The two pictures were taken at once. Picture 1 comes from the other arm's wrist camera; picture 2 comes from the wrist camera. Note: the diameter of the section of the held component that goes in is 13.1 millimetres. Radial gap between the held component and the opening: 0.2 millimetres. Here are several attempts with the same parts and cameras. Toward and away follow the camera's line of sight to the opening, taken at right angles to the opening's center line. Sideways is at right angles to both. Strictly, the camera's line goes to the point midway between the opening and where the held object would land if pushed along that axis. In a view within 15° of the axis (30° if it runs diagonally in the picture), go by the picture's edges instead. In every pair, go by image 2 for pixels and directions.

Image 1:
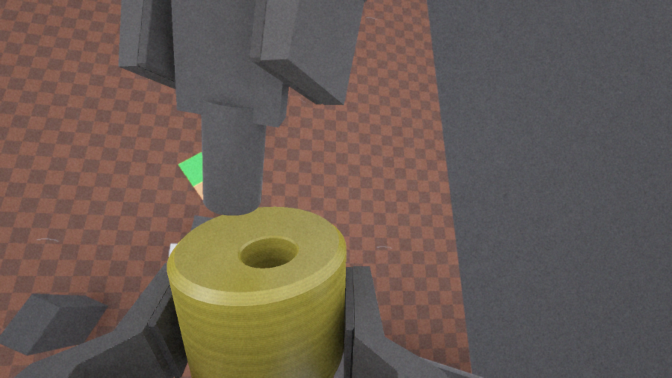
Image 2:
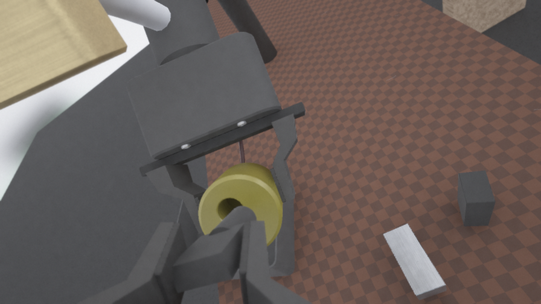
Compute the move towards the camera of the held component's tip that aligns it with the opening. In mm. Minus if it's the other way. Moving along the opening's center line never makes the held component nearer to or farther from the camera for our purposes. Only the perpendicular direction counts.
-4

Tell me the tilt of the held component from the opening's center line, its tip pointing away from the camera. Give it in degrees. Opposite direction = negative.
-4
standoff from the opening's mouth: 12 mm

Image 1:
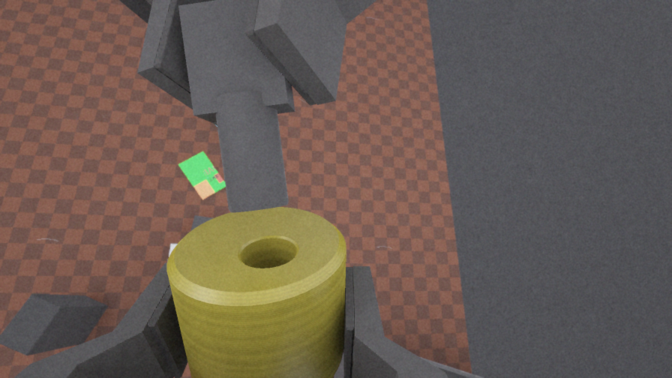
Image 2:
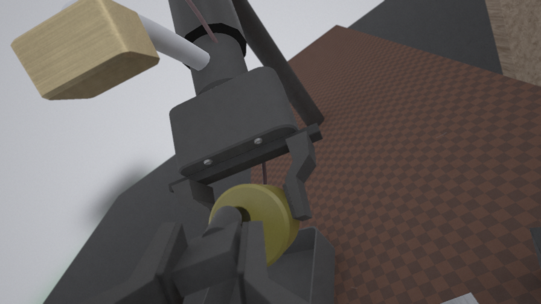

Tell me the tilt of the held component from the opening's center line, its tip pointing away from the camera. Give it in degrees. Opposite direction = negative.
10
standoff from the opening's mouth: 12 mm
